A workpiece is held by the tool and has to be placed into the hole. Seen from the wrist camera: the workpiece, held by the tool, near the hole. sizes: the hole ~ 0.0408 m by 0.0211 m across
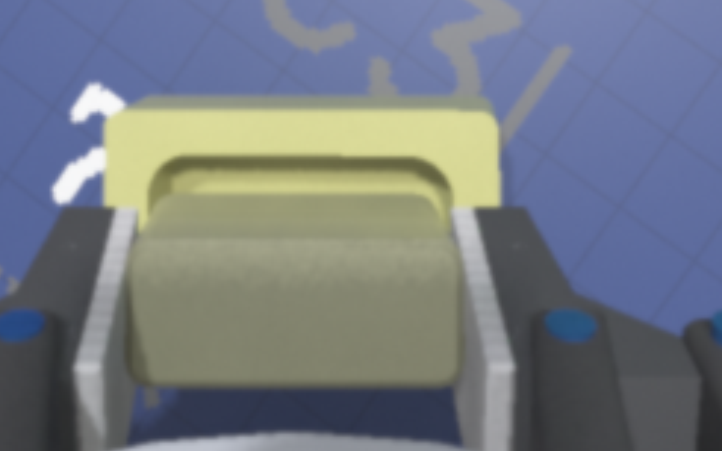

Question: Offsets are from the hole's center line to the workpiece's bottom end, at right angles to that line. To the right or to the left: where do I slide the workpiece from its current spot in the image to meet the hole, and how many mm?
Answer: To the left, 1.2 mm
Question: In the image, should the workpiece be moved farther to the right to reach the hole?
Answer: No
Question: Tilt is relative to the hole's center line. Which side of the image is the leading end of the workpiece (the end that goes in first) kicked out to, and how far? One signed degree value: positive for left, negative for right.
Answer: 7°
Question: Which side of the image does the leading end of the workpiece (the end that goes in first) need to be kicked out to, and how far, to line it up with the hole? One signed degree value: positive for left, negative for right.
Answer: -7°
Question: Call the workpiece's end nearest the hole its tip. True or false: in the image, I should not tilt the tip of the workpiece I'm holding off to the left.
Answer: True
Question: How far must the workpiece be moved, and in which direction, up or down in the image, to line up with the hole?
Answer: 0.7 mm down
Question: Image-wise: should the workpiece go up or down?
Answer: Down
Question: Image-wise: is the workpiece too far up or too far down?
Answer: Too far up
